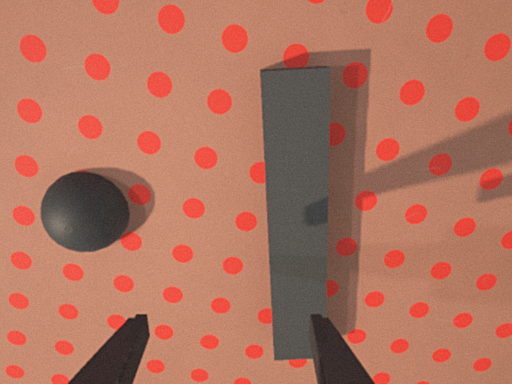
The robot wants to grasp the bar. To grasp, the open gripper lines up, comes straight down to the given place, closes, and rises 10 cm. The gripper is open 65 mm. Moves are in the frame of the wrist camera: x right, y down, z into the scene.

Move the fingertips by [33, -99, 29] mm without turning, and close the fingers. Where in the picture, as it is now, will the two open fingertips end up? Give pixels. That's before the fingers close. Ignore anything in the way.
[235, 98] and [368, 98]

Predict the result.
It's held firmly, and lifts cleanly.

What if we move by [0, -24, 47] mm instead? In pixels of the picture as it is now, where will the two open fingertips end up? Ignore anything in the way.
[174, 248] and [296, 248]

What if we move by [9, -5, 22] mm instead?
[183, 296] and [322, 296]
